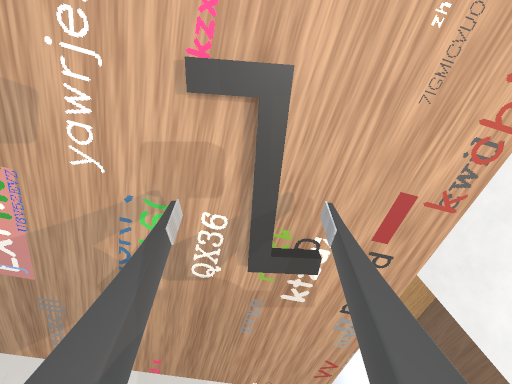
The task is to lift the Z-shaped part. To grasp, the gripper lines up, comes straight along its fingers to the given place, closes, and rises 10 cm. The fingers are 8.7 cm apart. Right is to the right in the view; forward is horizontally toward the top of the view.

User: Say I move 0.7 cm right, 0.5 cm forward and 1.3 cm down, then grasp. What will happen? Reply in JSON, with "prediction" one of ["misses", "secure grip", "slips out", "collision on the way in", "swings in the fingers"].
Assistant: {"prediction": "secure grip"}

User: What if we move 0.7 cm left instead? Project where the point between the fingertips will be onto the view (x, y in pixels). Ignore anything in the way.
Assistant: (240, 208)
